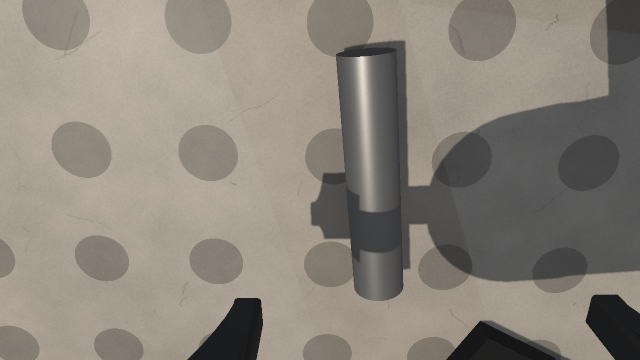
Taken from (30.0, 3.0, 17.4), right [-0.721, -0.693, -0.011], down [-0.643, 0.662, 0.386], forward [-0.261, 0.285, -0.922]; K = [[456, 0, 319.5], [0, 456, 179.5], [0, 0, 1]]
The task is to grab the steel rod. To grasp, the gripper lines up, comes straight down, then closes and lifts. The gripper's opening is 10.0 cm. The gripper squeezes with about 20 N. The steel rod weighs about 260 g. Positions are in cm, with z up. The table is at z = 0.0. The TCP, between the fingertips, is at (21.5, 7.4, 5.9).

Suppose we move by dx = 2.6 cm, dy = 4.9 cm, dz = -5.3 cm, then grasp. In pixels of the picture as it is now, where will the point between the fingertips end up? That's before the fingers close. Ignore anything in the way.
(272, 262)

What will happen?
A finger hits the steel rod on the way in.

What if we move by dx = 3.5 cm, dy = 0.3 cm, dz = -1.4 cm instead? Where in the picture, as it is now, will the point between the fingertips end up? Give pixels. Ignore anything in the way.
(336, 225)

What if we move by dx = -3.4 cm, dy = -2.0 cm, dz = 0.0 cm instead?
(543, 333)
